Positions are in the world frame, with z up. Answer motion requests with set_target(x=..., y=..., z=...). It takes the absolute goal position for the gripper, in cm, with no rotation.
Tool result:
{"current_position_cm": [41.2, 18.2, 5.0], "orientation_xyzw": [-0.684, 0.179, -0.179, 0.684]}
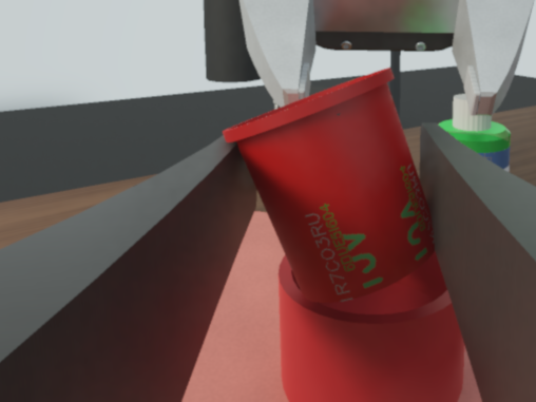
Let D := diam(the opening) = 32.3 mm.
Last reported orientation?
[-0.684, 0.179, -0.179, 0.684]

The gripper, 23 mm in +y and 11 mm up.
set_target(x=41.2, y=20.5, z=6.1)

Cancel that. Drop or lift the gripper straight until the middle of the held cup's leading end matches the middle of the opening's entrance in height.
set_target(x=41.2, y=18.2, z=4.5)
